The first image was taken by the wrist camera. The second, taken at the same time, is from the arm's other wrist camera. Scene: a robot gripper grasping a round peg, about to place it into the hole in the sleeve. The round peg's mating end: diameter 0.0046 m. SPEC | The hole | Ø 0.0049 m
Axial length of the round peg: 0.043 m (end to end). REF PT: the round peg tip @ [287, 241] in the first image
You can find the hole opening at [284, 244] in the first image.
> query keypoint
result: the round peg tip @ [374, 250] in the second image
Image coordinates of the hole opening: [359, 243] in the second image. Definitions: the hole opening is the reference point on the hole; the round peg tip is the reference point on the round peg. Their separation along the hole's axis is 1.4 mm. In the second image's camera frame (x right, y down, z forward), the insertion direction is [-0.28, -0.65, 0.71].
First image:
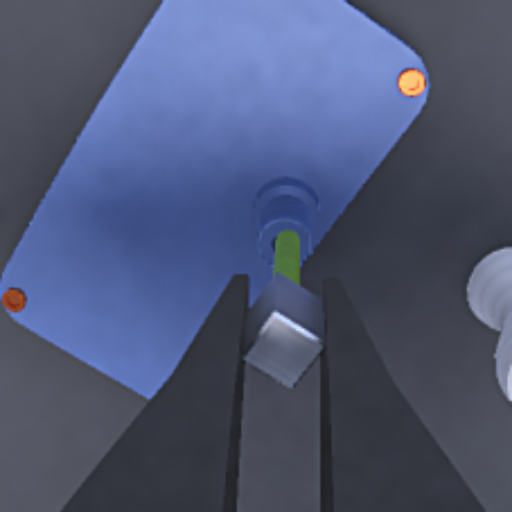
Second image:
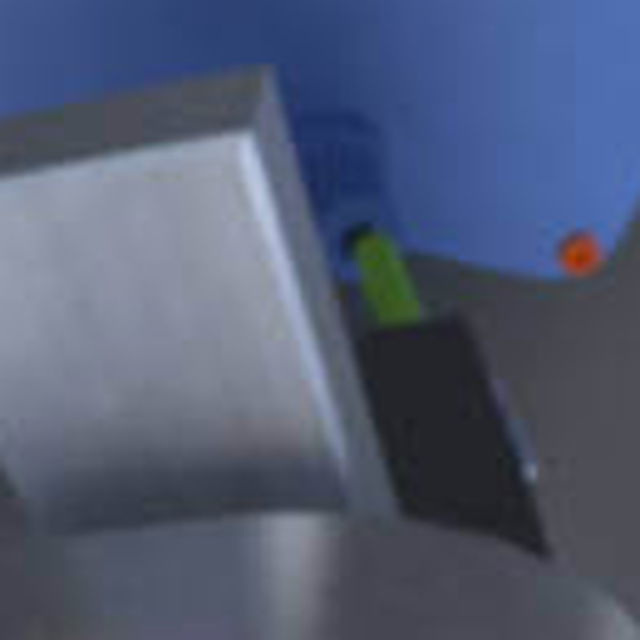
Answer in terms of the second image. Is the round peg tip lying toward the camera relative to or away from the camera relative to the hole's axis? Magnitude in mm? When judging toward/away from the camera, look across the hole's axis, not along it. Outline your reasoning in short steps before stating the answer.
The second image: leading end at [374, 250], hole at [359, 243]
The first image: leading end at [287, 241], hole at [284, 244]
Let g be the gap along the axis, d the offset away from the second image's camera, and s the offset to the right in the second image
s ≈ 1.2 mm
In the second image it looks 1.3 mm out along the axis: 0.54 g + 0.84 d - 0.01 s = 1.3
In the first image it looks 0.6 mm across the axis (right is positive): 1.0 d - 0.09 s = 0.6
Solving: g = 1.3 mm, d = 0.7 mm
Answer: 0.7 mm away
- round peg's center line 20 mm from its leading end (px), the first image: [286, 285]
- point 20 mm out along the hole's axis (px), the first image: [282, 288]
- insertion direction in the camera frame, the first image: [-0.04, -0.49, 0.87]
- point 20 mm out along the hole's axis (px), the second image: [397, 344]
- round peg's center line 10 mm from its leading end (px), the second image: [392, 298]
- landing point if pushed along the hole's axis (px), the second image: [371, 244]
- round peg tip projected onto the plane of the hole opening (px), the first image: [288, 238]
